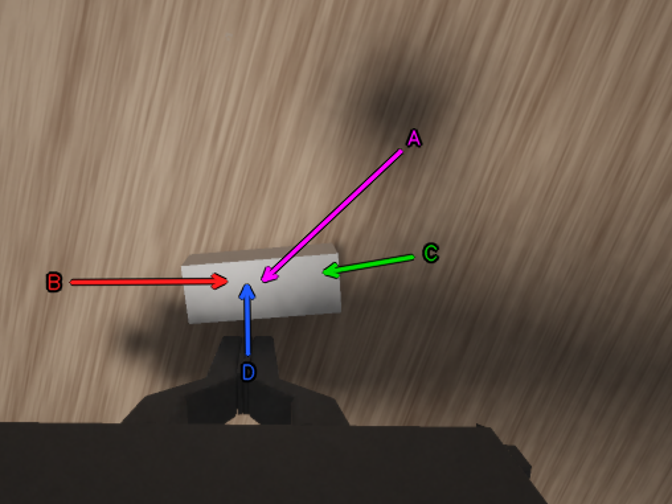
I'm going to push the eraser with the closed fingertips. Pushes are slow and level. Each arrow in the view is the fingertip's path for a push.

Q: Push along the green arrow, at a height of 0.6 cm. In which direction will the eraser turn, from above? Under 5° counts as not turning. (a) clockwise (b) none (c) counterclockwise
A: b
